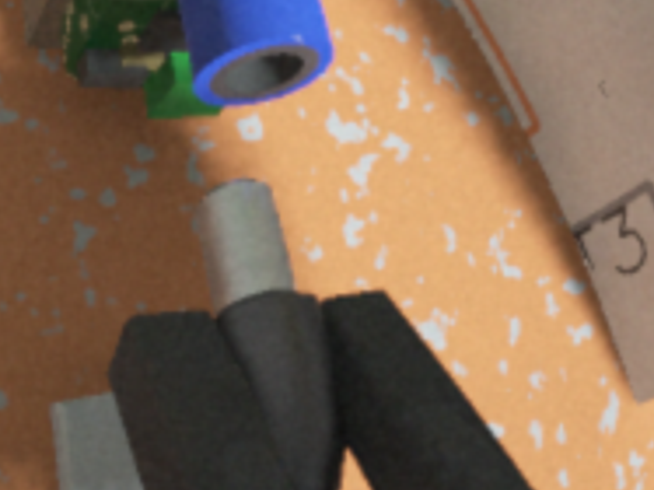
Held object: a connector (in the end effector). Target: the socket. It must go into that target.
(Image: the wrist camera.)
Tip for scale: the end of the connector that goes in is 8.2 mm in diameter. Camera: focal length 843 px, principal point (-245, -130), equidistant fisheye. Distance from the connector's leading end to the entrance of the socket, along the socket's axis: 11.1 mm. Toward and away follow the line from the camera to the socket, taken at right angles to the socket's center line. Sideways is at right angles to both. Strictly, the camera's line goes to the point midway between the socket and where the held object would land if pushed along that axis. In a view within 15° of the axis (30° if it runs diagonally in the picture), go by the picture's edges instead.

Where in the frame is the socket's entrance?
(264, 73)
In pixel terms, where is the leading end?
(231, 193)
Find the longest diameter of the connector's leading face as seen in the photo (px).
56
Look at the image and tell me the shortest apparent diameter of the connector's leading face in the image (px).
25
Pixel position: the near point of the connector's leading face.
(228, 180)
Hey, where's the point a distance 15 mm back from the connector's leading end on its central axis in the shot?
(261, 329)
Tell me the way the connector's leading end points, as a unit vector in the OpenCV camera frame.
[0.11, -0.61, 0.78]
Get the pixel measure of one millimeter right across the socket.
9.4
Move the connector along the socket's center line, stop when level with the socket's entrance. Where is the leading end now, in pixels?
(216, 94)
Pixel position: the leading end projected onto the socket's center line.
(283, 174)
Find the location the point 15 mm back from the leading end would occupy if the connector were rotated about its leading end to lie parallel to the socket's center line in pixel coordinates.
(245, 338)
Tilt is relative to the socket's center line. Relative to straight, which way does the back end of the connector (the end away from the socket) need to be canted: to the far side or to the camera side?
Far side
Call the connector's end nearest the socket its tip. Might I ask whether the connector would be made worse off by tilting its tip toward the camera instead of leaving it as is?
No
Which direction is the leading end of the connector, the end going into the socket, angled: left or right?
left
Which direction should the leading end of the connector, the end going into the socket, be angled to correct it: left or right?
right
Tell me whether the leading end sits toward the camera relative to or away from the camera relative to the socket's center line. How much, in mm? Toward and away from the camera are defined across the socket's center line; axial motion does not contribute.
2 mm away
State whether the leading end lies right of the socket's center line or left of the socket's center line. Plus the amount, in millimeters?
6 mm left
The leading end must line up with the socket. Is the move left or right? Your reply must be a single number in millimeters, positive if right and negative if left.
6
